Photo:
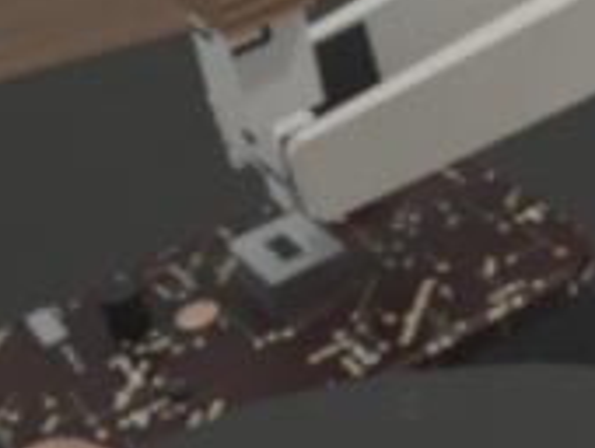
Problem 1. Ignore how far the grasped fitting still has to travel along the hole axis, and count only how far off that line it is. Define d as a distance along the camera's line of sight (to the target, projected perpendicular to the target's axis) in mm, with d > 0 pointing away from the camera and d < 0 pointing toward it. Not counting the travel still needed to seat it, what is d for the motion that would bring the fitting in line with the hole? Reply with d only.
-2.7
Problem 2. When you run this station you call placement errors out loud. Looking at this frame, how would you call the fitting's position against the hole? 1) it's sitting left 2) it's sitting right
2
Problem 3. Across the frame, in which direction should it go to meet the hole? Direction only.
left
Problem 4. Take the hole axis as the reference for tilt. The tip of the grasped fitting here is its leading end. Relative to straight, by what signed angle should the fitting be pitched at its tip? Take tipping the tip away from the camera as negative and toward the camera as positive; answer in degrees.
+4°
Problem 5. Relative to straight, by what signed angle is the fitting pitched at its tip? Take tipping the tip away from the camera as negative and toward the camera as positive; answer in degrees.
-4°
